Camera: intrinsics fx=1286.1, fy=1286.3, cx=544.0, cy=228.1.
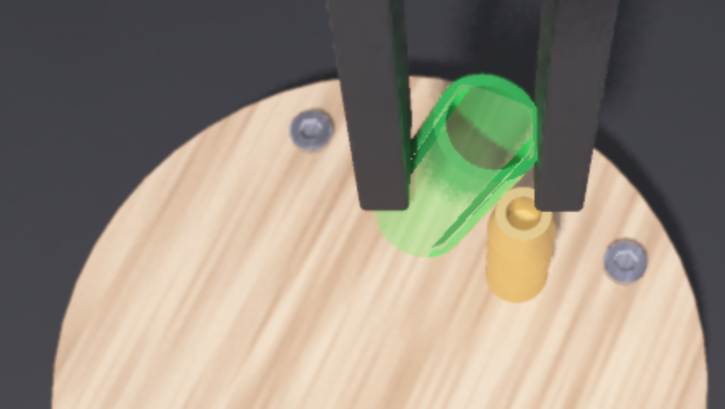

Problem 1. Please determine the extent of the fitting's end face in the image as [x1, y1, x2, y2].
[495, 187, 551, 240]
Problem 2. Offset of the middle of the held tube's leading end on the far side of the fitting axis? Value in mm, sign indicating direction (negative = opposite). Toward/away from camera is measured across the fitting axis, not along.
-0.5
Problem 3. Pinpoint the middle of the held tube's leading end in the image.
(421, 211)
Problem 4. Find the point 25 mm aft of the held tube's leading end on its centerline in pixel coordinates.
(482, 135)
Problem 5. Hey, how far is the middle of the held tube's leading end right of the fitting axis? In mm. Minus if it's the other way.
-12.5
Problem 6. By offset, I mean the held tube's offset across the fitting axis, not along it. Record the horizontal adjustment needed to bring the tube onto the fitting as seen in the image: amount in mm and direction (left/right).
12.5 mm right
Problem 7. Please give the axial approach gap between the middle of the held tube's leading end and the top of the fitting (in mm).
1.8 mm
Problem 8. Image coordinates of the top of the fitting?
(523, 213)
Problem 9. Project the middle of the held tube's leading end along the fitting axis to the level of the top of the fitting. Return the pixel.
(422, 216)
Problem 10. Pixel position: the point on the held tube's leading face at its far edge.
(422, 166)
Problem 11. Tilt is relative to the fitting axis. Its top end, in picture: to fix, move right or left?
left
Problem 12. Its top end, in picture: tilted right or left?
right
